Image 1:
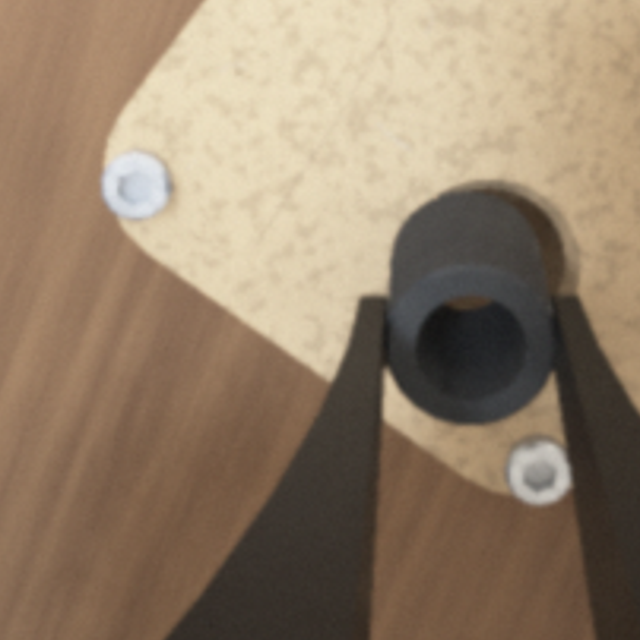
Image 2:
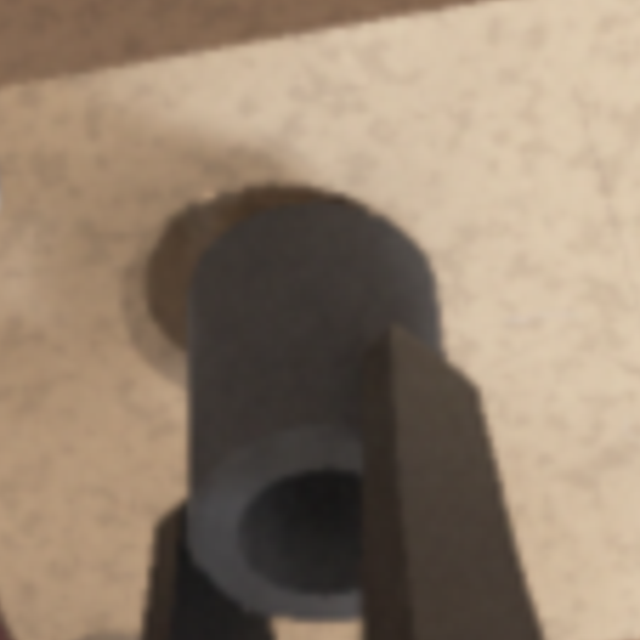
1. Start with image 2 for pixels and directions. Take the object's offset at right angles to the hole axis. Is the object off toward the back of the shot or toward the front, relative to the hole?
Toward the front
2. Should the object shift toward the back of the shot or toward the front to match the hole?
Toward the back
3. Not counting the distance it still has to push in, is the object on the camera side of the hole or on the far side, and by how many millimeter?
On the camera side, 1 mm.
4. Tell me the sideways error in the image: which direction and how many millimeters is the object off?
Right, 2 mm
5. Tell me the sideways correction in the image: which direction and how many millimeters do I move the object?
Left, 2 mm
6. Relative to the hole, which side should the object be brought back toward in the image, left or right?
Left
